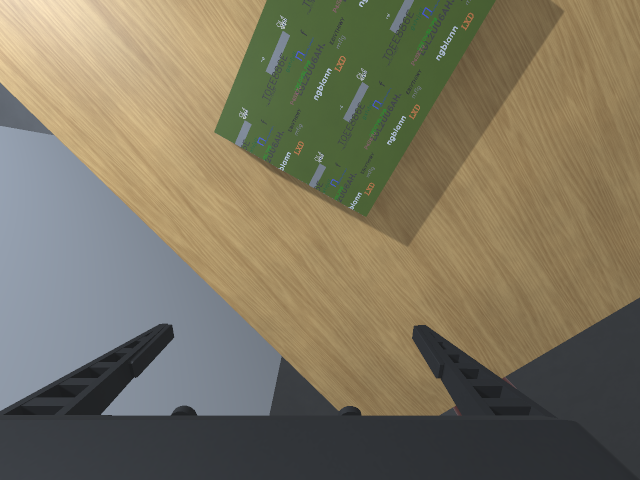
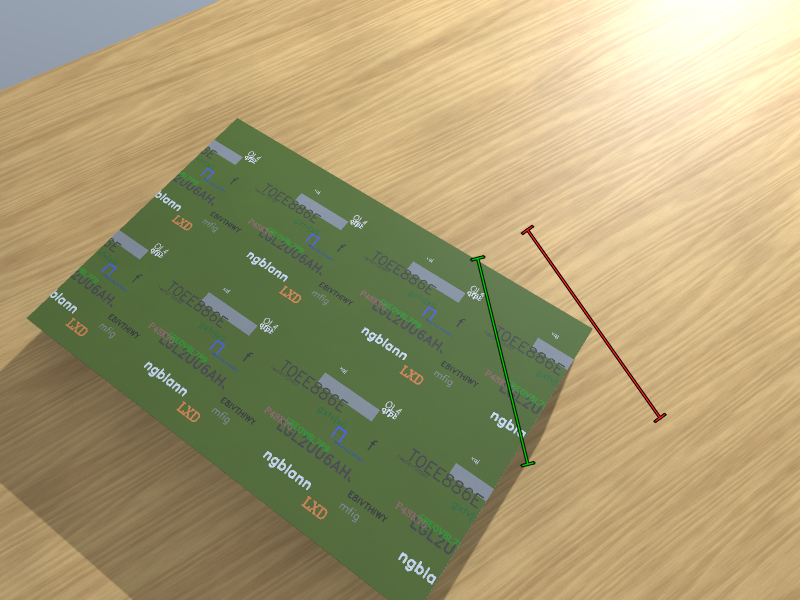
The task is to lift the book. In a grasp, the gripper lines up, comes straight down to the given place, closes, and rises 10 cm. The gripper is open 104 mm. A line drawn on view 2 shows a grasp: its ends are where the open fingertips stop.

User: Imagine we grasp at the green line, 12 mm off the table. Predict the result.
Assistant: It slips out as the fingers close.
